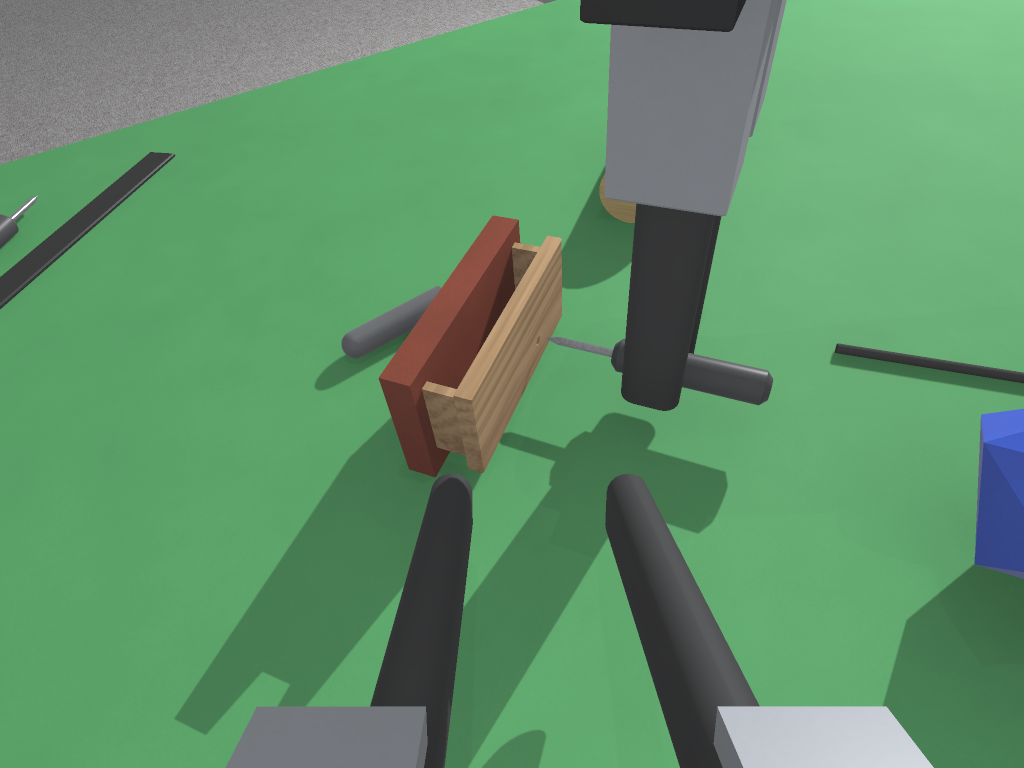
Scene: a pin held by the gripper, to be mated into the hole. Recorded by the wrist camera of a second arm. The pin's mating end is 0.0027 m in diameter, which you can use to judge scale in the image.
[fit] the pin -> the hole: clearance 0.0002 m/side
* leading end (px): [547, 338]
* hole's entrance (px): [538, 340]
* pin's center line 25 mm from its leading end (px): [620, 355]
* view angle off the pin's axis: 74°
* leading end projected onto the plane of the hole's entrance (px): [540, 336]
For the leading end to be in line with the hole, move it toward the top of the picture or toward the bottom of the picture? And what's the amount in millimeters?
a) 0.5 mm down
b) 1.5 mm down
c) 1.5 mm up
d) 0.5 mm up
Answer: b
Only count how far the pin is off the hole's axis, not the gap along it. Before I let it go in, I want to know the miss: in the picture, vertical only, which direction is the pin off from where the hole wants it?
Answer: Up
